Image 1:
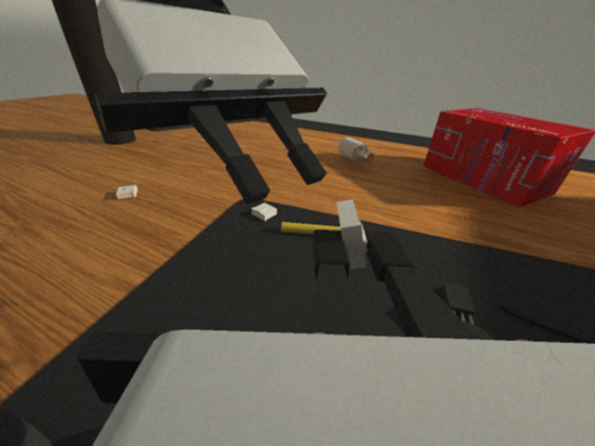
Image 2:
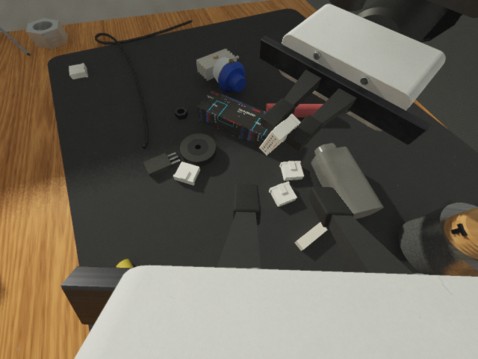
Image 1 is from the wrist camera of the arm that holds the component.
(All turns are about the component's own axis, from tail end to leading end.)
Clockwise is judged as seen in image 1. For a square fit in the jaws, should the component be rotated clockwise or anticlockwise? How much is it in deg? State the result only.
14.8° clockwise
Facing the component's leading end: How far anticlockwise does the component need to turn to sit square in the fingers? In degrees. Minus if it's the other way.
14.8
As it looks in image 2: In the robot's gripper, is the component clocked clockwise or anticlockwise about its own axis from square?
Clockwise
